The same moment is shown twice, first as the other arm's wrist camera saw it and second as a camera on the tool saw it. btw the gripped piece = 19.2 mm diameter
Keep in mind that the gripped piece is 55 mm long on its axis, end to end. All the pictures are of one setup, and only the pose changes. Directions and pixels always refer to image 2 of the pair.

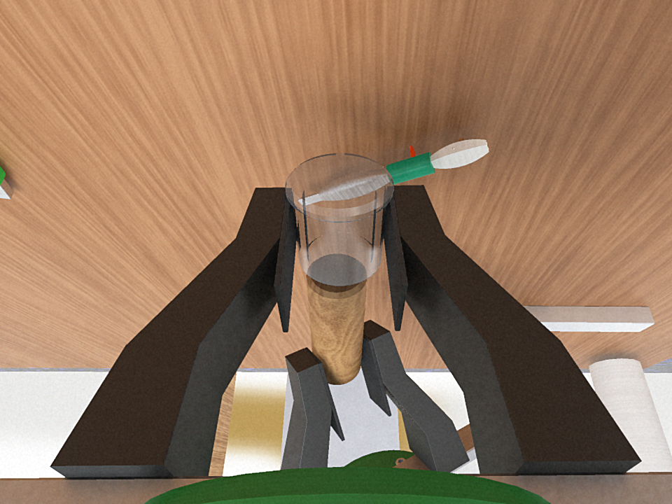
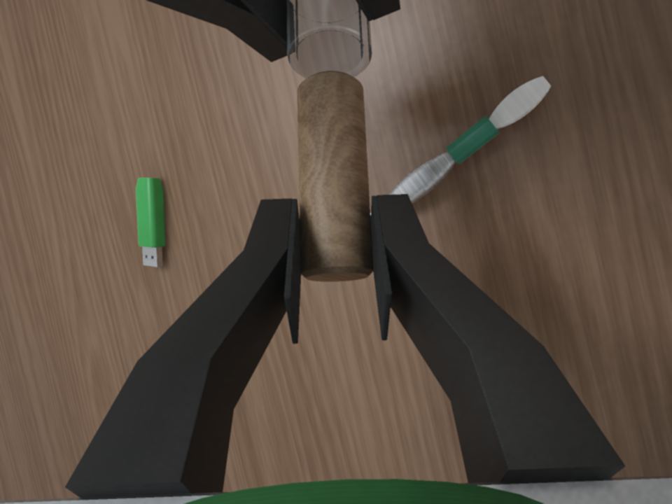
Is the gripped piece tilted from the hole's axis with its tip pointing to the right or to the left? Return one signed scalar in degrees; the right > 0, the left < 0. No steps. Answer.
0
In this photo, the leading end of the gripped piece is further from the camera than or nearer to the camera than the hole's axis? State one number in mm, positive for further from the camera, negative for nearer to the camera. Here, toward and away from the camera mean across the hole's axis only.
+1.9

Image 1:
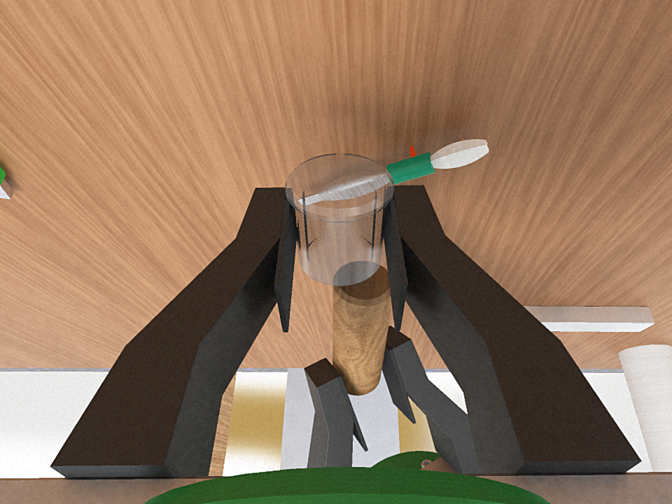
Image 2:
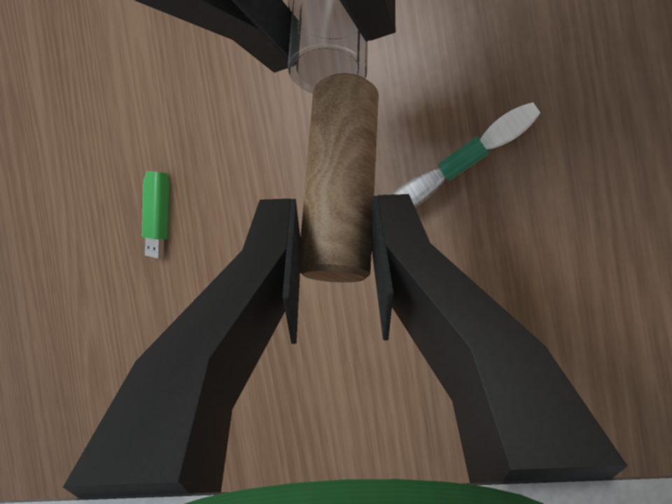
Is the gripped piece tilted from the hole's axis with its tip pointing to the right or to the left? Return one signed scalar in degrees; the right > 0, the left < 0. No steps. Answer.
+1
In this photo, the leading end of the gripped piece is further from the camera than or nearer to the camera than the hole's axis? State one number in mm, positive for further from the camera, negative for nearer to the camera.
-4.4

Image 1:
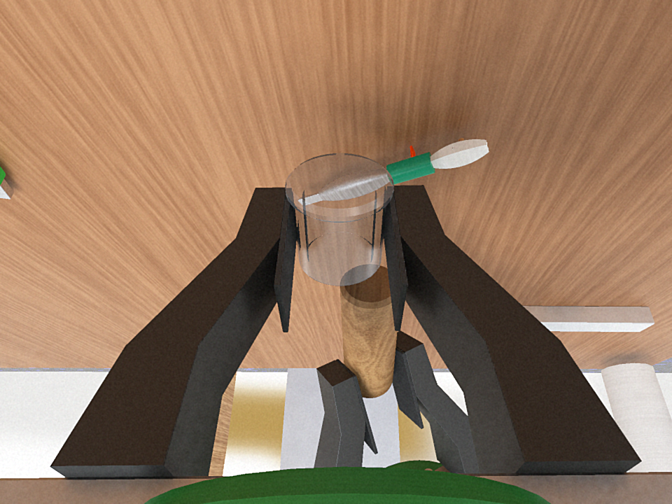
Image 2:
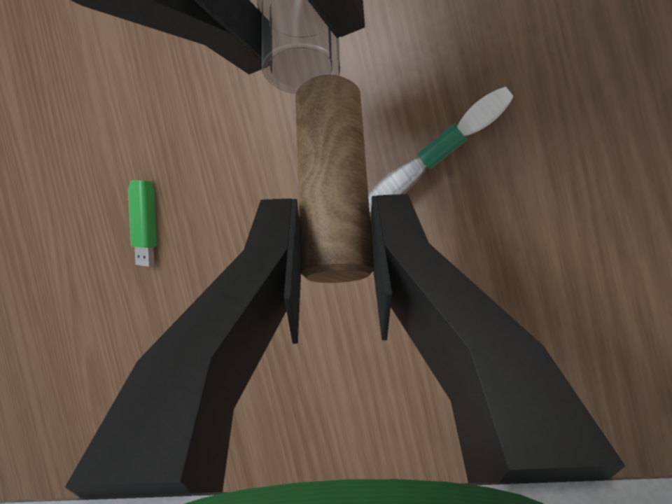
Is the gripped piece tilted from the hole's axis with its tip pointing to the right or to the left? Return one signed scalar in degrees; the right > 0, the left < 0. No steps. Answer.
-1
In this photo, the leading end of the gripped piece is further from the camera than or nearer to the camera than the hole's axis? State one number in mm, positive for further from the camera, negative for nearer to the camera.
-5.1
